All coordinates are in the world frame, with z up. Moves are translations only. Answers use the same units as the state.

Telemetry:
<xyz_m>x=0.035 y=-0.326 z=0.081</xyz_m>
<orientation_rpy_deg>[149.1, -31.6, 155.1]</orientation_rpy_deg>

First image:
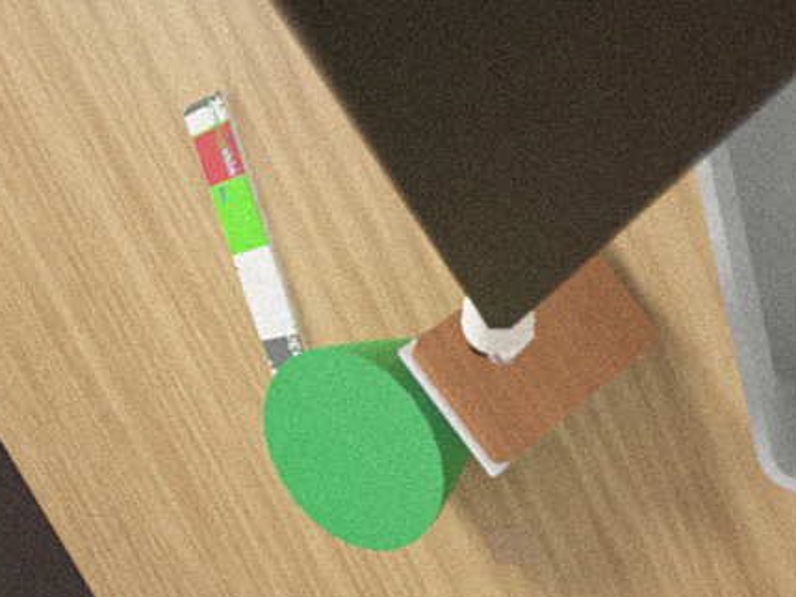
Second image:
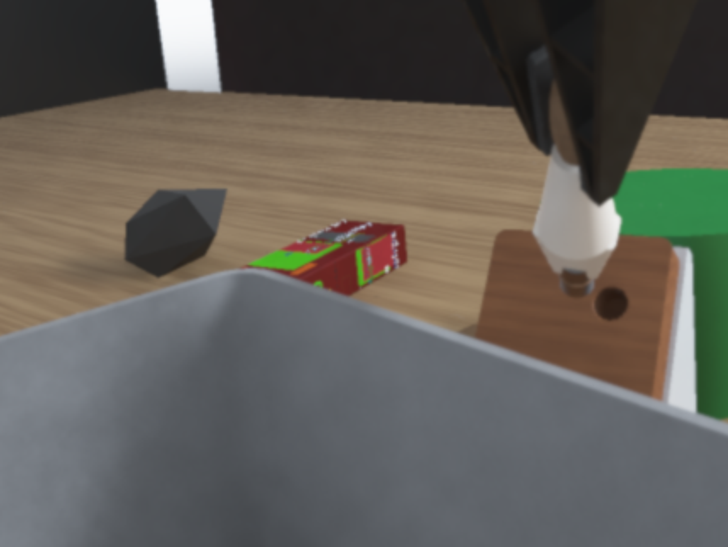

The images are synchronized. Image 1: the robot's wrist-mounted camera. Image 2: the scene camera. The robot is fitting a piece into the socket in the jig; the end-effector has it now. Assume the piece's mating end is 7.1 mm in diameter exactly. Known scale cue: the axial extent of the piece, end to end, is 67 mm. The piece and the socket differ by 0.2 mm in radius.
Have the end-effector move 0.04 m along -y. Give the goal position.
x=0.035 y=-0.366 z=0.081
